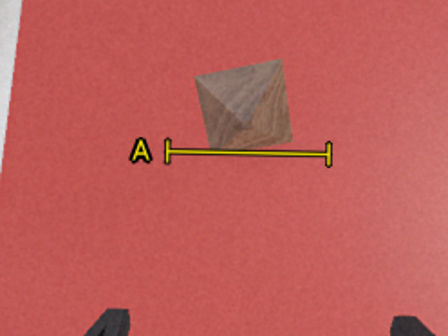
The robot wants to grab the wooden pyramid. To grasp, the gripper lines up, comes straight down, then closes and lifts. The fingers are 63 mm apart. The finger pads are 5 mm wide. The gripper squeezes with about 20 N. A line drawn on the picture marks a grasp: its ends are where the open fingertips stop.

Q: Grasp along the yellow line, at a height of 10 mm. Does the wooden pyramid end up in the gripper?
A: No.
